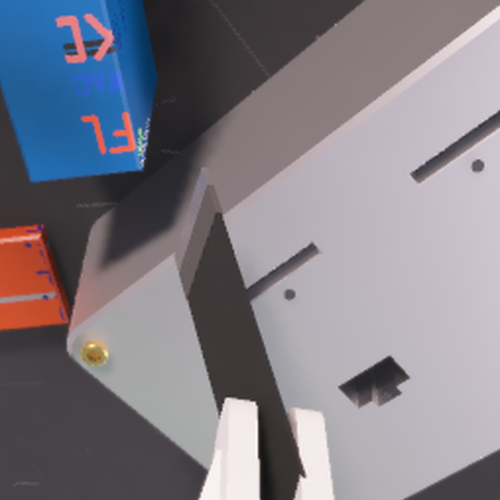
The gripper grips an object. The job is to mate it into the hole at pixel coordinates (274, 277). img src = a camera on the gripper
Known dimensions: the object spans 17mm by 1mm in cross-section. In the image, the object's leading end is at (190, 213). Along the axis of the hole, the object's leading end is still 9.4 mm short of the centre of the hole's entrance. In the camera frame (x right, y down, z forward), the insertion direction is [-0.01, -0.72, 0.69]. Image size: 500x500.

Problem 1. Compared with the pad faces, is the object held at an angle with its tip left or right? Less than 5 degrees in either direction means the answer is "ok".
left
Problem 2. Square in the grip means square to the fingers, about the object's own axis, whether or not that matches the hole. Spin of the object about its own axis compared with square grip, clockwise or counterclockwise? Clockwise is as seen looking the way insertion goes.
clockwise
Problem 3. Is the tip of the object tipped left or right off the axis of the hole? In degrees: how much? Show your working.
Tip at (190, 213)
50 mm back along its center line: (268, 475)
If it were straight, that would be at (171, 435)
The difference has a component of 96.4 px right
At about 8.22 px/mm, that's 96.4 / 8.22 = 11.7 mm
Its back end leans asin(11.7 / 50) = 14° that way, so its tip points left
Answer: left, 14 degrees
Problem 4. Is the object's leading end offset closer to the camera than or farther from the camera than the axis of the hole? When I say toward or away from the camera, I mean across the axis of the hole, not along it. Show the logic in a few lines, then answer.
Tip at (190, 213), hole at (274, 277)
Gap along the axis ≈ 9.4 mm
Pushed straight in, it lands at (193, 183)
Its miss has a component of 91.8 px closer to the camera
Scale that way ≈ 5.32 px/mm
Offset = 91.8 / 5.32 = 17.3 mm
Answer: closer
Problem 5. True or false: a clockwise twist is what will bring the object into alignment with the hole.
True
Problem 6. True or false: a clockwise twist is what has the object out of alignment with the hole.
False
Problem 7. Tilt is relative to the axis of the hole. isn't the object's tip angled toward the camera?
yes
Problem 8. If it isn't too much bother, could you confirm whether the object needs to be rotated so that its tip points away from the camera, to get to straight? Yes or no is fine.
Yes
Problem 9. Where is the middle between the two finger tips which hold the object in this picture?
(265, 422)
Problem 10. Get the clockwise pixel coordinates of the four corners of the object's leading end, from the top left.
(201, 167), (208, 167), (180, 256), (174, 255)
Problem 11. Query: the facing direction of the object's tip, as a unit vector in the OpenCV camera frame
[-0.24, -0.81, 0.53]
